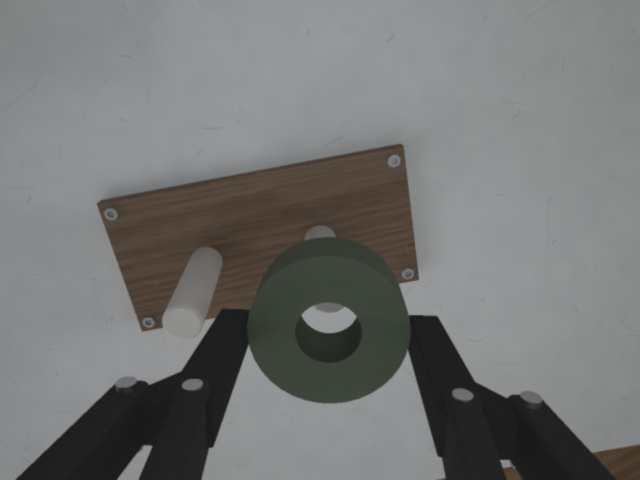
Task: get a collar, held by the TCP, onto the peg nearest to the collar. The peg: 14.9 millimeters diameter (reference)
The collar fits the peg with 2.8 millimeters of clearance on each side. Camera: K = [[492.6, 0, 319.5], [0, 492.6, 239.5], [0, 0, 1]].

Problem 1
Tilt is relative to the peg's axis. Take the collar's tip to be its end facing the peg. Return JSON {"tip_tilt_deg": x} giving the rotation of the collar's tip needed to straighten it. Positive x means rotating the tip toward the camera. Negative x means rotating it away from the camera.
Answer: {"tip_tilt_deg": 4}

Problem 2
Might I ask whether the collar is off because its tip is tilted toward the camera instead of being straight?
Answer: No

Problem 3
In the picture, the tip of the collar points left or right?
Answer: right

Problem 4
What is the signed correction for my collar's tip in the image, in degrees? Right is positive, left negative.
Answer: -5°

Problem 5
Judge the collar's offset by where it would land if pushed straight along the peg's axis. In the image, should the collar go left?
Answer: No

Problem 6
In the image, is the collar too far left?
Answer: Yes
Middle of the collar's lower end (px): (329, 306)
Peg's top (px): (330, 296)
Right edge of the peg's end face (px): (347, 293)
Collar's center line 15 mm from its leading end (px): (328, 326)
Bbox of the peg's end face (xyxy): [312, 280, 347, 311]
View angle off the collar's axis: 25 degrees
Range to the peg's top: 18.1 cm
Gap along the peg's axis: 9.3 mm
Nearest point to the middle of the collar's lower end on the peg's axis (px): (332, 308)
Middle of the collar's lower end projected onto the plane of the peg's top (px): (327, 294)
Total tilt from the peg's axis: 6 degrees
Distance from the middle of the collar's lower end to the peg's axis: 1.4 mm
